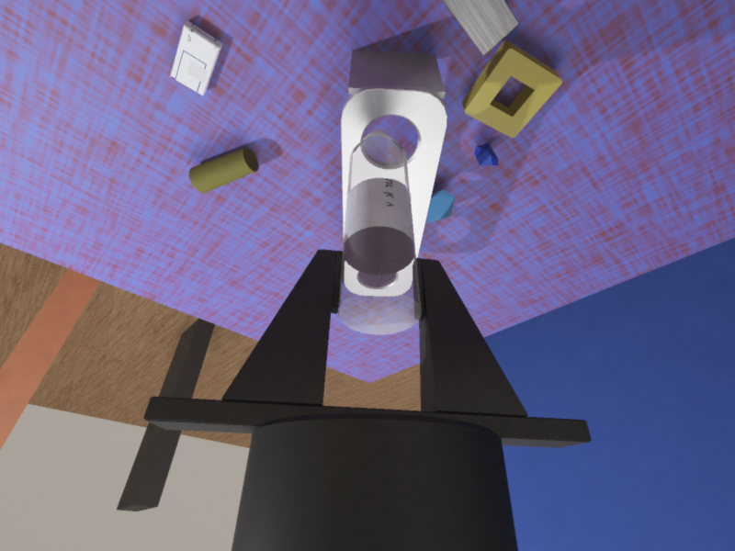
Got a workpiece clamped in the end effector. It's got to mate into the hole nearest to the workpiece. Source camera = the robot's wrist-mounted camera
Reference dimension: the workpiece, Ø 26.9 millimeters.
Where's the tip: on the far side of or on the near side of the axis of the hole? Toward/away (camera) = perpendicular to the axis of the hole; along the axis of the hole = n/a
near side
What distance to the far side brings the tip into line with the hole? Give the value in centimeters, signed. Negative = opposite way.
+0.56
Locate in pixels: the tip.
(377, 134)
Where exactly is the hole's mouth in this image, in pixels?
(390, 143)
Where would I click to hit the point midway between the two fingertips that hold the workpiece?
(378, 257)
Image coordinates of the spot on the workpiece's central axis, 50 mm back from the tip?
(378, 198)
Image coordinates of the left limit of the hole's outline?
(362, 145)
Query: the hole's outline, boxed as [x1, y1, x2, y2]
[362, 116, 418, 167]
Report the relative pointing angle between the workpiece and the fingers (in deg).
7.0°
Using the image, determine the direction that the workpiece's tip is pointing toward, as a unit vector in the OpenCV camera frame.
[0.01, -0.78, 0.62]
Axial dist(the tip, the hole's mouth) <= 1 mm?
yes
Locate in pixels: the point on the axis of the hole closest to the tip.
(390, 143)
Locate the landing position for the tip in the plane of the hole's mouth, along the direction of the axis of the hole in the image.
(377, 134)
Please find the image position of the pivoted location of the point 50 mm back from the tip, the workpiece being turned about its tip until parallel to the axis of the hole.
(378, 198)
